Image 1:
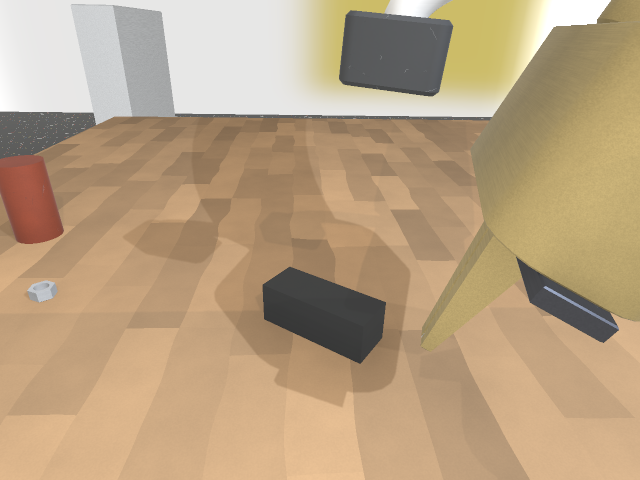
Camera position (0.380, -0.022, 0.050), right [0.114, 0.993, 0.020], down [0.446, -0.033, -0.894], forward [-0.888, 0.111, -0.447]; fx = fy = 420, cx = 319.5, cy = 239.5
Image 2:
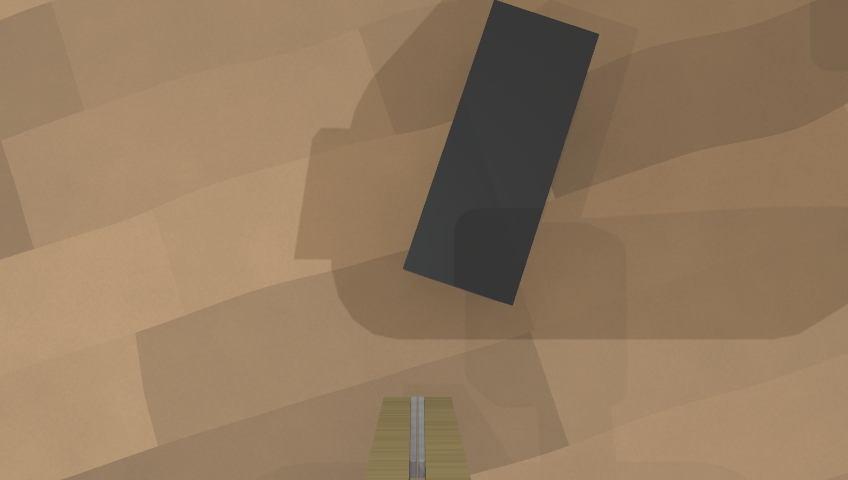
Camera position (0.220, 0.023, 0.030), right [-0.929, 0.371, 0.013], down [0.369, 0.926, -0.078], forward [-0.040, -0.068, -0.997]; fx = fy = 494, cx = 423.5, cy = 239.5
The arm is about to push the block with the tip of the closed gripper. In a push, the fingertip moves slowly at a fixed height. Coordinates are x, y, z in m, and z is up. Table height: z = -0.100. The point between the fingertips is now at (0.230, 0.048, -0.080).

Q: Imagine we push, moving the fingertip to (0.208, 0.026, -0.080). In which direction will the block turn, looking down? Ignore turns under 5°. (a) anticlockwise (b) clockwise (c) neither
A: c
